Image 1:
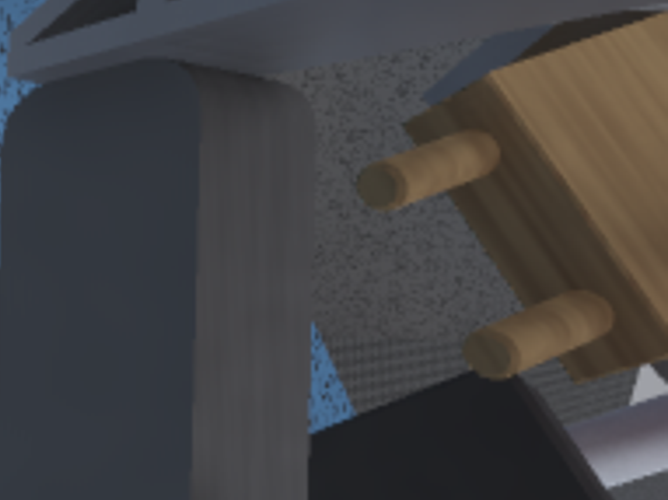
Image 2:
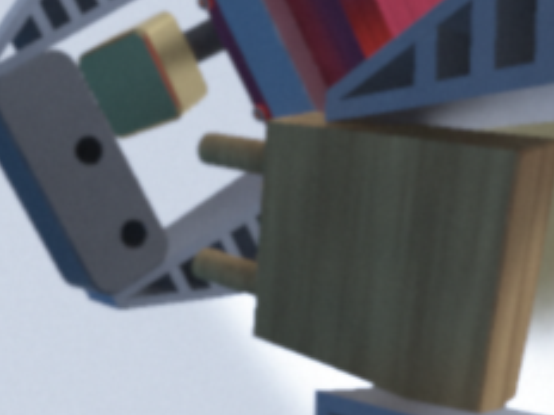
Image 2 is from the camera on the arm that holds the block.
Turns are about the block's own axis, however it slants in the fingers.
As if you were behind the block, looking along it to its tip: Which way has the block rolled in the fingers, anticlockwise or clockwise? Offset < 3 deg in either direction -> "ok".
Anticlockwise
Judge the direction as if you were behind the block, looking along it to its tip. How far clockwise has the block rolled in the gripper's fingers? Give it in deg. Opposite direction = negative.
-14.2
